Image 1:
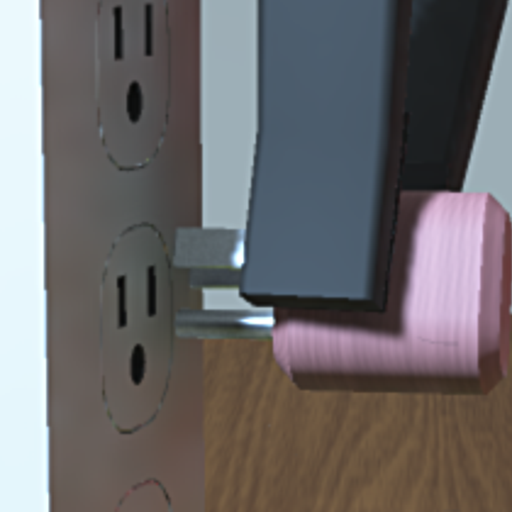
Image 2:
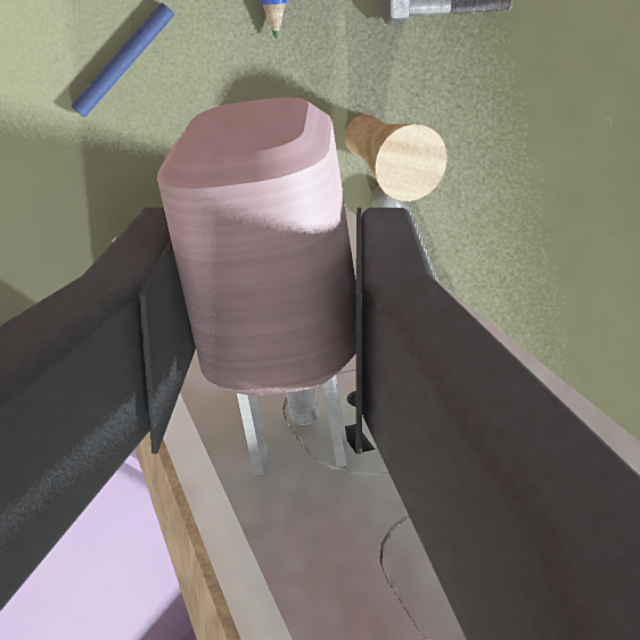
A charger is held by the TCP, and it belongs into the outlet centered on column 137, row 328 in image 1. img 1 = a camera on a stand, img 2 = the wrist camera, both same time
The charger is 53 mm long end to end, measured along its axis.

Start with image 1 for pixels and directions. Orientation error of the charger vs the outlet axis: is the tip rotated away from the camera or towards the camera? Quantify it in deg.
Towards, 8 degrees
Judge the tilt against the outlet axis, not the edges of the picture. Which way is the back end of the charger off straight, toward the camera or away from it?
Away from the camera, by 8°.
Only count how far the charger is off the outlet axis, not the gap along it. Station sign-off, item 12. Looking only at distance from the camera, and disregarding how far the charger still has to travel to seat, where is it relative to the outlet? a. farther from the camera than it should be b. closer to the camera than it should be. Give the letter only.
a
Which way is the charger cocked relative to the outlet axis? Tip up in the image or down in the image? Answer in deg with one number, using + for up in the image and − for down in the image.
-1
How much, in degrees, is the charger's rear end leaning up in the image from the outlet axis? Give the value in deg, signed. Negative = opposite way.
1
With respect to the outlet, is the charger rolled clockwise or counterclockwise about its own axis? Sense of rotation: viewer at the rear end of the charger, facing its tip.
Clockwise
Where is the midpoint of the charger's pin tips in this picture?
(180, 288)
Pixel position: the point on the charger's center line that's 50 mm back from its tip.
(485, 294)
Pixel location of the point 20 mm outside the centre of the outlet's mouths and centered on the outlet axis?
(256, 333)
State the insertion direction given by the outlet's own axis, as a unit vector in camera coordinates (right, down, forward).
[-0.93, -0.05, 0.37]
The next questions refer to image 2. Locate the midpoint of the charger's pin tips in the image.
(303, 440)
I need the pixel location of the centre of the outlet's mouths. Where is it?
(378, 415)
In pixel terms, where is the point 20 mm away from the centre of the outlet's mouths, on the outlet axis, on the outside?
(379, 308)
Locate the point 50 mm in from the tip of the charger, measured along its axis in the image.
(249, 147)
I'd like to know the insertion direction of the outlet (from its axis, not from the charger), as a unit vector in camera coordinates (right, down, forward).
[0.00, 0.95, 0.31]
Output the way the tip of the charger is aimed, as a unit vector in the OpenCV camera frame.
[0.13, 0.92, 0.37]
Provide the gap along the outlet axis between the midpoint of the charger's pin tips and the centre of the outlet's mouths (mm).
1.5 mm
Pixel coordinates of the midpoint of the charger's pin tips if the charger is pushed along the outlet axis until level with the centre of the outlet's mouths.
(303, 448)
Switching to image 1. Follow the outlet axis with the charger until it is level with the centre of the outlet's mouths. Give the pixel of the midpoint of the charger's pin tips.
(171, 288)
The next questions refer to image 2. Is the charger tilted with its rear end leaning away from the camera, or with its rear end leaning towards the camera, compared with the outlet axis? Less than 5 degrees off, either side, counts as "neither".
neither
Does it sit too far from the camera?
No.
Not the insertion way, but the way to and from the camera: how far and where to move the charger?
9.7 mm farther from the camera
